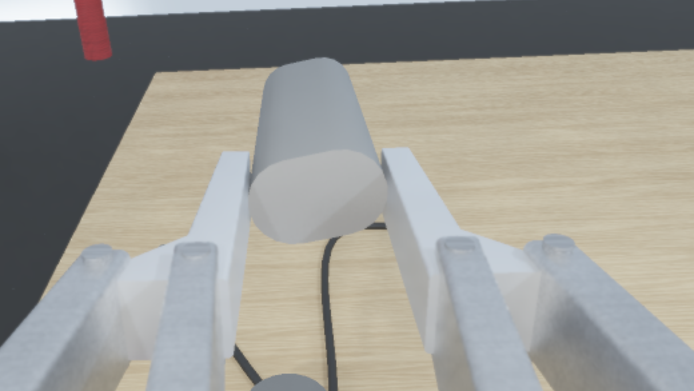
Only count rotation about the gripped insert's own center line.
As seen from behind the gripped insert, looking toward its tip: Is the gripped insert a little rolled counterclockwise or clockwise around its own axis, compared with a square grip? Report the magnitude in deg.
counterclockwise, 11°
